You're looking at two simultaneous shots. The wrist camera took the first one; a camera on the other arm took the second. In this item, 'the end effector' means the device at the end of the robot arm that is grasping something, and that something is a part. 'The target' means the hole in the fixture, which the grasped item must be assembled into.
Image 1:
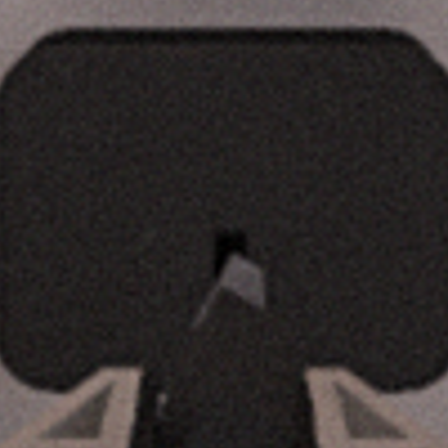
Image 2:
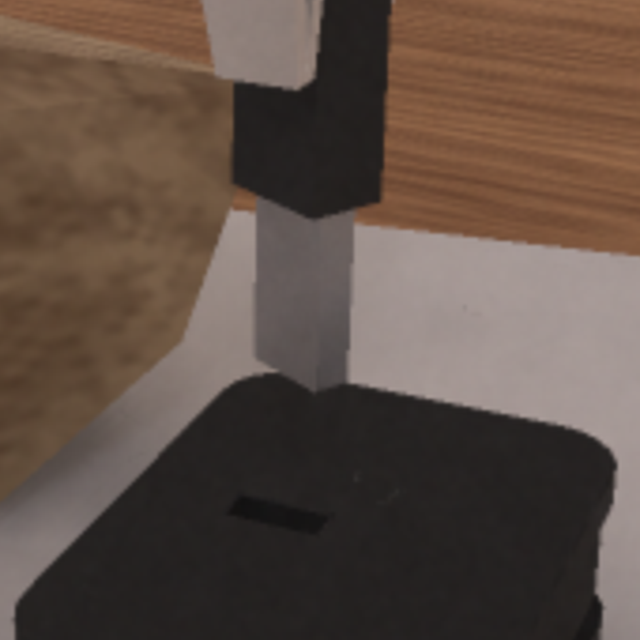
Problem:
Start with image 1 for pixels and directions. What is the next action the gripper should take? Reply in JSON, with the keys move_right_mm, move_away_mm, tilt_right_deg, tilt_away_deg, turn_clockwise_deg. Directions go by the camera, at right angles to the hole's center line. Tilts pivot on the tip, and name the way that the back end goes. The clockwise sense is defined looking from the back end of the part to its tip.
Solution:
{"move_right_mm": 0.2, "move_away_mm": 2.1, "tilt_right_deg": 1, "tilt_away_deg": 0, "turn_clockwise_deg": -29}
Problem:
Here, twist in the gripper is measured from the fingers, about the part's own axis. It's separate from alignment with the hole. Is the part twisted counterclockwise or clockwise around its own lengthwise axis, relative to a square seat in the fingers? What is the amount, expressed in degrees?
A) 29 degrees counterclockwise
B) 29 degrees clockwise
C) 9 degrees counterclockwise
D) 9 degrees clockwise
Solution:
B
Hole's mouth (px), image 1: (229, 269)
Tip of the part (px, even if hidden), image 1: (228, 296)
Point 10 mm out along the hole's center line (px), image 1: (230, 292)
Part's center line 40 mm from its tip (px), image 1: (224, 422)
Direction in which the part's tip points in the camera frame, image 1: [0.01, -0.02, 1.00]
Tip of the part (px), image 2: (299, 370)
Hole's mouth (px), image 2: (278, 513)
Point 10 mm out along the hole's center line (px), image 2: (279, 433)
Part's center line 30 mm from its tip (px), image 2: (308, 103)
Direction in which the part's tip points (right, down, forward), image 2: [0.00, 0.93, 0.36]
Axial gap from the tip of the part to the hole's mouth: 17.9 mm
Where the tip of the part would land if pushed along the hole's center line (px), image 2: (296, 516)
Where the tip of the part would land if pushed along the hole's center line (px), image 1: (228, 255)
